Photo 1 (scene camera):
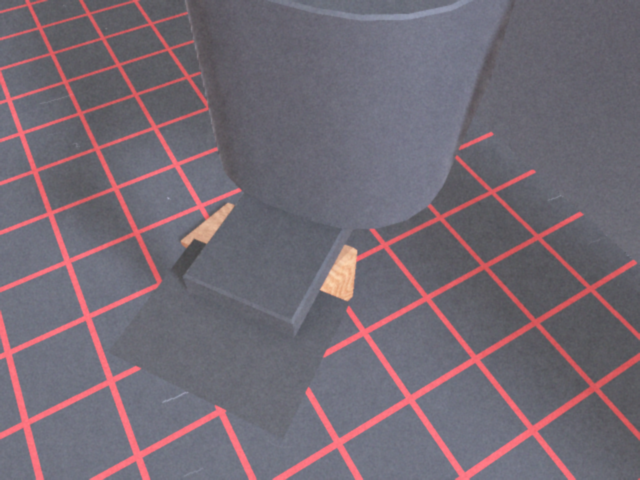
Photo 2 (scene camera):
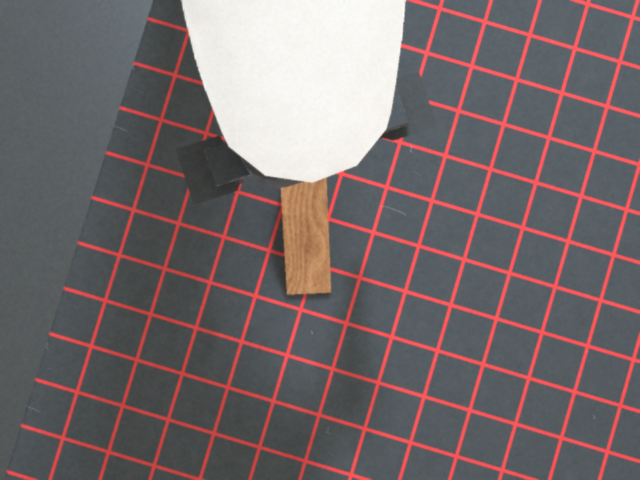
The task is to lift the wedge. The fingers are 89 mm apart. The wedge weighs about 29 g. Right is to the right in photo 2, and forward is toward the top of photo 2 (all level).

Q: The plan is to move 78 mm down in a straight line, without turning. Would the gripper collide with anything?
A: Yes
